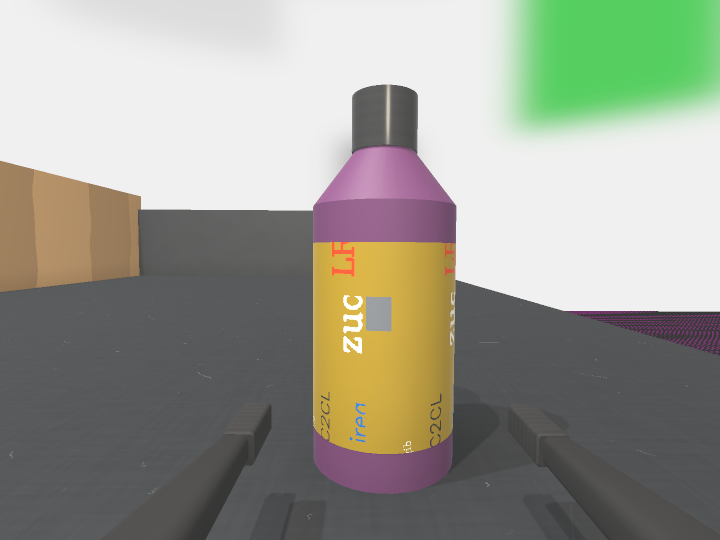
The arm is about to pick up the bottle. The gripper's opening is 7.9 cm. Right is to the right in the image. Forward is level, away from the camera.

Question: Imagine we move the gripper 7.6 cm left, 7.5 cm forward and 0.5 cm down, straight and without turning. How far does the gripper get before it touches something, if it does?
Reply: About 2.8 cm
